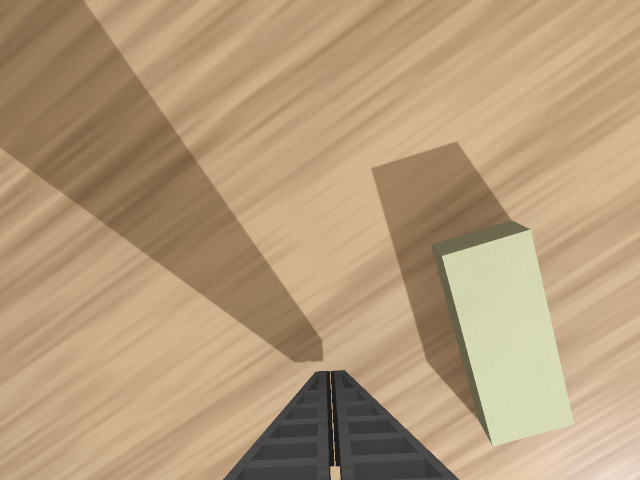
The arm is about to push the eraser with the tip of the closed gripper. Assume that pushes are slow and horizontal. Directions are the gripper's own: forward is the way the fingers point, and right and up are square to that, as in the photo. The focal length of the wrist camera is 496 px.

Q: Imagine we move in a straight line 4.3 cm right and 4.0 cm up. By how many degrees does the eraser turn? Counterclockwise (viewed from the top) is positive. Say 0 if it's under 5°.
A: -32
